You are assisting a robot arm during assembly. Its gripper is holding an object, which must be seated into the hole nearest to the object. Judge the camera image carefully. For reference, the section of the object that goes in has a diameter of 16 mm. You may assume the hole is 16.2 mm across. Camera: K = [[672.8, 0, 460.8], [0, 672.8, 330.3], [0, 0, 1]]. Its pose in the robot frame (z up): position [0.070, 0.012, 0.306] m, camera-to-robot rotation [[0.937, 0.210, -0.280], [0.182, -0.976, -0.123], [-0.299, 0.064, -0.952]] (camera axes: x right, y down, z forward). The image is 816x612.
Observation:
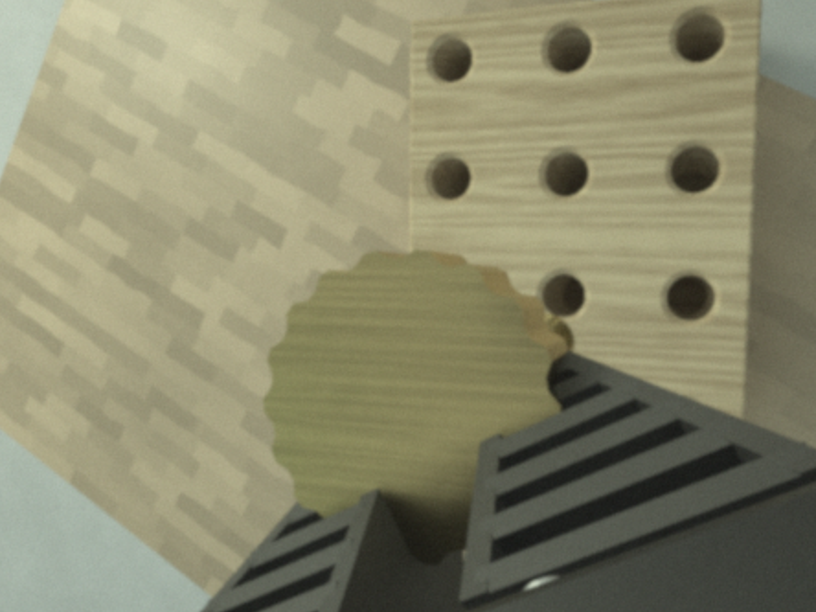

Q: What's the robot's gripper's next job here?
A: Move the object 7.9 mm left and 10.8 mm toward the top of the picture. Then slide it straight in.
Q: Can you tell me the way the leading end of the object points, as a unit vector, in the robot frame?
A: [0.00, 0.00, -1.00]
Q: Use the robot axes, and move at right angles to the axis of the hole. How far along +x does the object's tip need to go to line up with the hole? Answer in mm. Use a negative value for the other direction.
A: -9.8
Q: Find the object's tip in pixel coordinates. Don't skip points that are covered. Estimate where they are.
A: (544, 343)
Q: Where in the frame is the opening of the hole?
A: (562, 295)
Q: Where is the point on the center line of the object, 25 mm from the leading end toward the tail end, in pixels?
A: (522, 353)
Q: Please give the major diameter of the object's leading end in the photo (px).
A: 58 px
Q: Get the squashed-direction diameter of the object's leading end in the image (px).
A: 56 px
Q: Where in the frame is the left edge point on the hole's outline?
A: (541, 295)
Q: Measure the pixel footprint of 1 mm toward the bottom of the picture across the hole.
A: 2.7
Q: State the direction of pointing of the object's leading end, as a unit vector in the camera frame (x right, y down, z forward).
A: [0.30, -0.07, 0.95]
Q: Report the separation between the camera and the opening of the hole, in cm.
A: 25.1 cm
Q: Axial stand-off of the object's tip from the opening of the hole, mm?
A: Hard to tell when looking along the axis: about 76 to 102 mm. A side view would help.
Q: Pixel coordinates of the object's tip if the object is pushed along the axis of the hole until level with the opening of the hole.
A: (584, 325)
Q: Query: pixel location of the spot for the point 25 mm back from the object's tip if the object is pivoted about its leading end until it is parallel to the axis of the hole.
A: (523, 353)
